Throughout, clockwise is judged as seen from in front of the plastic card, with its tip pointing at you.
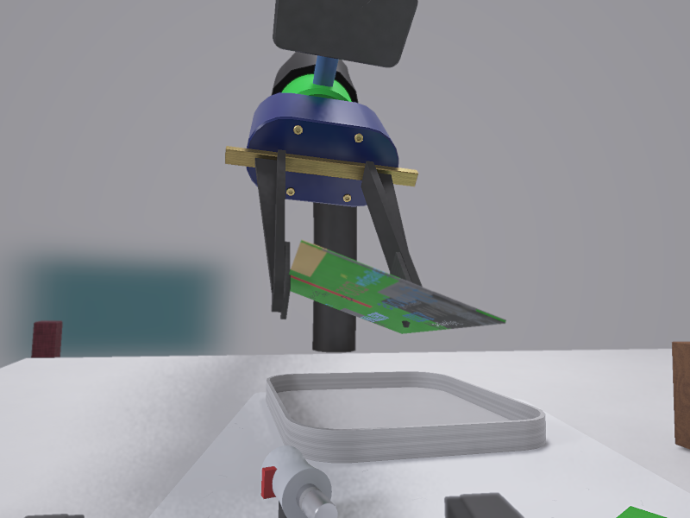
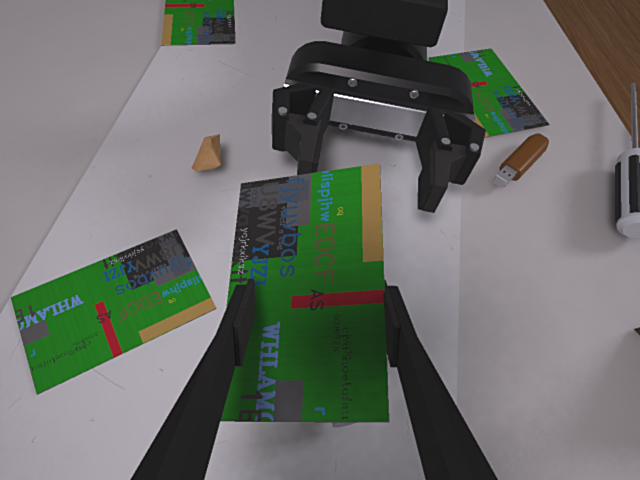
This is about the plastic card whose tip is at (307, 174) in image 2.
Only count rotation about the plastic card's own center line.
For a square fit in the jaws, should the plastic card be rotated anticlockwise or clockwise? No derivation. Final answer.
anticlockwise

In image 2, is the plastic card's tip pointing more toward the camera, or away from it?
away
